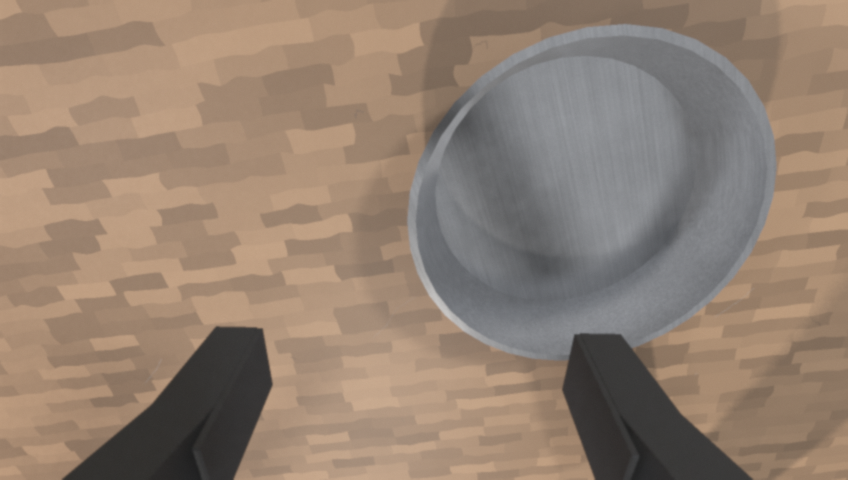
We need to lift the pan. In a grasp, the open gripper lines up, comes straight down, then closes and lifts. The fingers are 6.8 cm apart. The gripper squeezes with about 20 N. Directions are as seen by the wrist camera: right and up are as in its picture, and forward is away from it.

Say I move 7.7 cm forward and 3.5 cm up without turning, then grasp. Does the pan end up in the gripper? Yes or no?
No
